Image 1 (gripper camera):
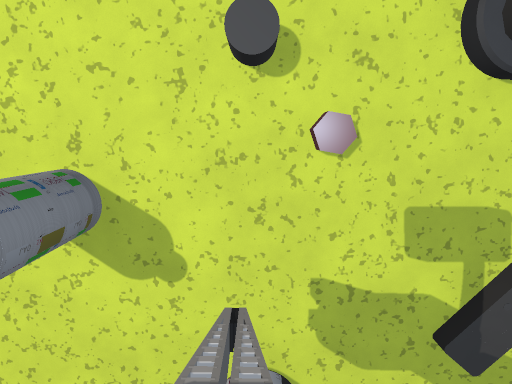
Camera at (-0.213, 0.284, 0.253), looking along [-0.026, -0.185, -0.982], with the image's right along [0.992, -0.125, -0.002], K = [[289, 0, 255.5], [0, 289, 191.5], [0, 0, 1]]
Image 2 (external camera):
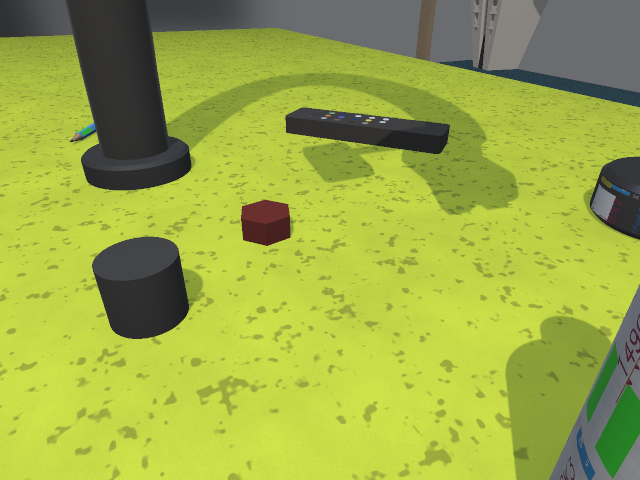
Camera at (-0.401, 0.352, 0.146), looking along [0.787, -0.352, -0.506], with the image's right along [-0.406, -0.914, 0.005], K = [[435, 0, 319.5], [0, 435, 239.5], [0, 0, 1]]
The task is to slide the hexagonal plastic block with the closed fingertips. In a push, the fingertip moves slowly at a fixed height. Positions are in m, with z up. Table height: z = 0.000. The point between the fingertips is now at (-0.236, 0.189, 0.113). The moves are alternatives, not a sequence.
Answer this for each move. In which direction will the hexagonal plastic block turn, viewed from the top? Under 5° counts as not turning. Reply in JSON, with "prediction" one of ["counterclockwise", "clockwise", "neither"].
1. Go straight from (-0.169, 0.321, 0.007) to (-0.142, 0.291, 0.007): {"prediction": "clockwise"}
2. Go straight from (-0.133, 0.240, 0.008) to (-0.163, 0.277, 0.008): {"prediction": "clockwise"}
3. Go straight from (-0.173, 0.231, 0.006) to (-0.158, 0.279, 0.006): {"prediction": "clockwise"}
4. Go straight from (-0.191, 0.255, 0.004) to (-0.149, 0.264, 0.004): {"prediction": "counterclockwise"}
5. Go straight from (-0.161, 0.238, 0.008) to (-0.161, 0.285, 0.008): {"prediction": "clockwise"}
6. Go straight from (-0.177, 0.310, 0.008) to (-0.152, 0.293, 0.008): {"prediction": "clockwise"}
